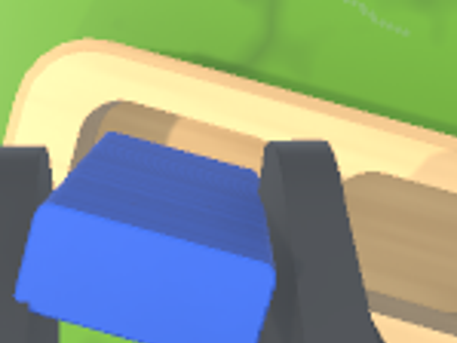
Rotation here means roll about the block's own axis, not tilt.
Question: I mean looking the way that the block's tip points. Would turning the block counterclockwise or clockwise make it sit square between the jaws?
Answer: counterclockwise
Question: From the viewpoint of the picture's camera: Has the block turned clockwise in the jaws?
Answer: yes
